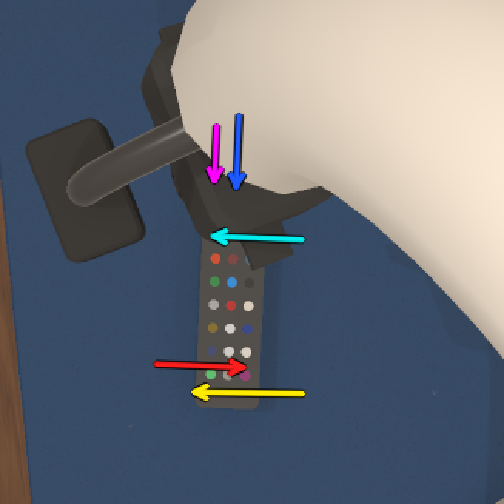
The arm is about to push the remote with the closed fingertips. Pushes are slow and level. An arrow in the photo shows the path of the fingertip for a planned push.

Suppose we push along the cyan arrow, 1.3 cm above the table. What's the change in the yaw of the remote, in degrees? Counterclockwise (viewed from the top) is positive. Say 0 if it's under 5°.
27
